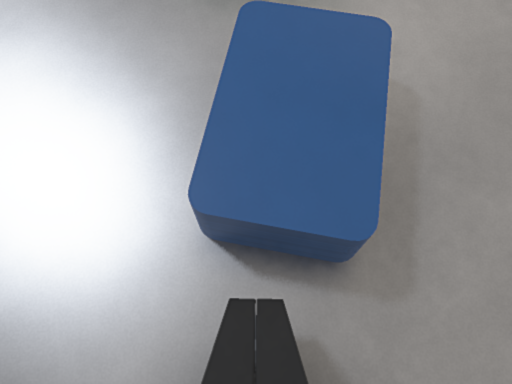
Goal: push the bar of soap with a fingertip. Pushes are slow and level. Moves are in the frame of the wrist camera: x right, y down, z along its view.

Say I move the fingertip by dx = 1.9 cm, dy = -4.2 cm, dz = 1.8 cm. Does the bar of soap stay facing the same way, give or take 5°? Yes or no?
No

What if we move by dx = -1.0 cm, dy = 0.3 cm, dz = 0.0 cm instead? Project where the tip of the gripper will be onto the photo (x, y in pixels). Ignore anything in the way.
(223, 340)

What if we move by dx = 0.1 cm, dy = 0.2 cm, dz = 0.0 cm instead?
(260, 338)
